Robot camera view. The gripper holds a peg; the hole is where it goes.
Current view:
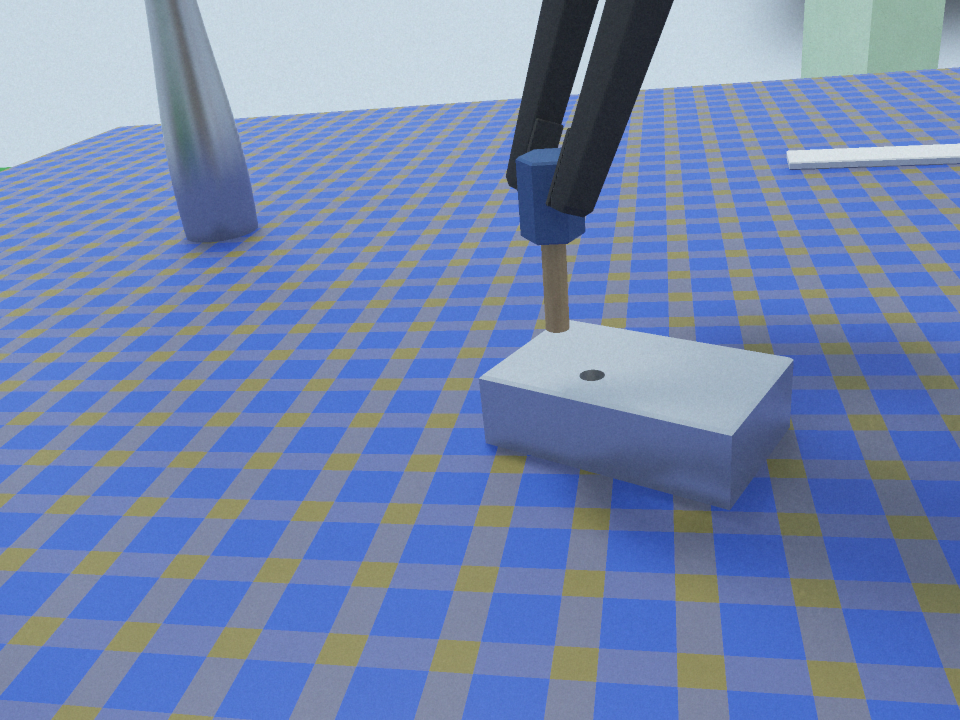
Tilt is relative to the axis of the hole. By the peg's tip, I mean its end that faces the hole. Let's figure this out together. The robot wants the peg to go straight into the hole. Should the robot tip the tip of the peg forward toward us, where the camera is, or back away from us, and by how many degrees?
Forward toward us, 2 degrees.
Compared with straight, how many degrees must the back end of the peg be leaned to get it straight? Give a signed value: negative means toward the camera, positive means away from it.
+2°
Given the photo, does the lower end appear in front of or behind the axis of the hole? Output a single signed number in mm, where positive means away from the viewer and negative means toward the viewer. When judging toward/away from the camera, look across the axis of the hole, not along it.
-3.4
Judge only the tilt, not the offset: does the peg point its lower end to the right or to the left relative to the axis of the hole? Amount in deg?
Left, 1 degree
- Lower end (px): (557, 327)
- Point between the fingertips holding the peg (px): (544, 200)
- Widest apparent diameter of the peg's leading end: 24 px
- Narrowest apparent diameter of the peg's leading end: 10 px
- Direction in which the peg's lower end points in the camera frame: [0.09, 0.89, 0.45]
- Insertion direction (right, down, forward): [0.10, 0.90, 0.42]
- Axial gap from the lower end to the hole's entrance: 13.7 mm
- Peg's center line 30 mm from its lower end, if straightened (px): (548, 192)
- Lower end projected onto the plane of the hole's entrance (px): (561, 383)
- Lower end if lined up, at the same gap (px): (589, 319)
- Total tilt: 2 degrees
